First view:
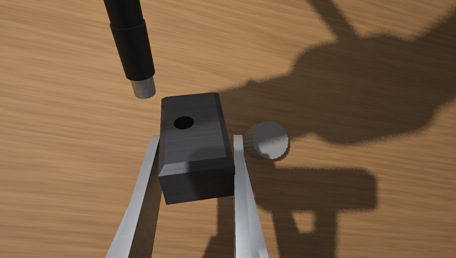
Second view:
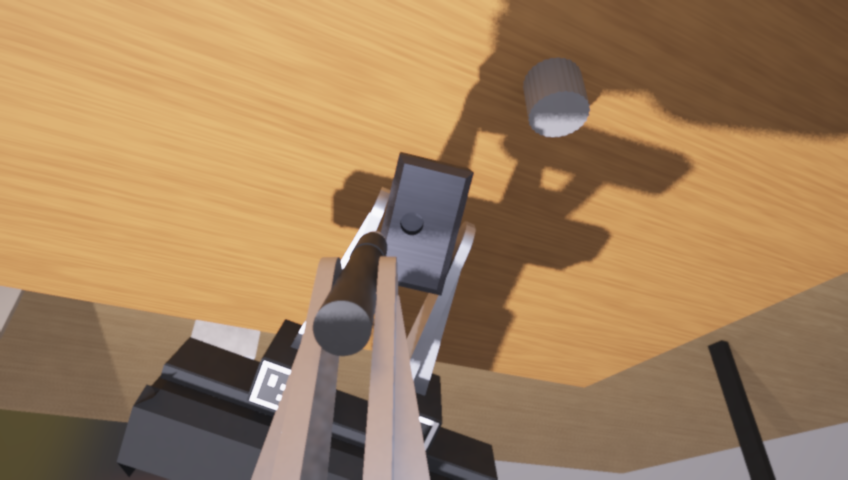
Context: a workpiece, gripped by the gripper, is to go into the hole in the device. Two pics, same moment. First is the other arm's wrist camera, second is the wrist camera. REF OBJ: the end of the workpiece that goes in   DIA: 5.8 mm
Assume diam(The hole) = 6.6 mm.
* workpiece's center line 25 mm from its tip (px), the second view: (364, 268)
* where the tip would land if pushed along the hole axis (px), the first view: (155, 133)
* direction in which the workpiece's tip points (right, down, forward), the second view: [-0.02, -0.21, 0.98]
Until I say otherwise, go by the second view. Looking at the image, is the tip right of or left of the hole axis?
left
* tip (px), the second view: (374, 241)
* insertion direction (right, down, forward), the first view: [0.01, 0.75, 0.66]
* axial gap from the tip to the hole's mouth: 15 mm
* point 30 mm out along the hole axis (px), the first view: (169, 31)
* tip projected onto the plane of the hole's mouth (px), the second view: (378, 230)
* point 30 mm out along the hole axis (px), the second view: (411, 248)
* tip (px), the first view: (145, 93)
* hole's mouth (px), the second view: (411, 223)
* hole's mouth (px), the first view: (183, 122)
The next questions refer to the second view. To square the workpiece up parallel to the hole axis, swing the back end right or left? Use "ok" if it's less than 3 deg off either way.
ok
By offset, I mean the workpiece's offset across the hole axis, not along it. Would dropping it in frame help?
No
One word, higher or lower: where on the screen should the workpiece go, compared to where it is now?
higher
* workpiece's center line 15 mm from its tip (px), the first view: (132, 40)
